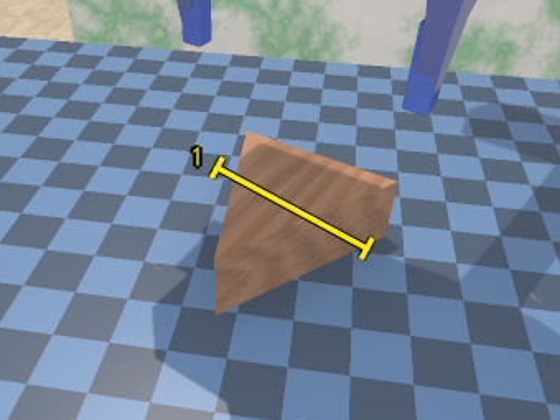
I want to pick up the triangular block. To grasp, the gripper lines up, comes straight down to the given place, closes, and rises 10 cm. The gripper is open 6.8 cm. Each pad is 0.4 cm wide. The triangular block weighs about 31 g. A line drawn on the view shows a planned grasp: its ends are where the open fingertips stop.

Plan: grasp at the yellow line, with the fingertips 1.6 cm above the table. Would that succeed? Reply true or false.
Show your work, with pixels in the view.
Open fingertips: [217, 167] and [366, 248]
Way in: clear.
The fingers overlap it by 0.9 cm from their tips.
Width at the pads: 4.4 cm
Once gripped, the pads press on it about 25° from head-on.
Weight: about 31 g
Center of mass: [286, 212], 0.1 cm horizontally from the middle of where it's gripped
The pads can hold that.
Answer: true
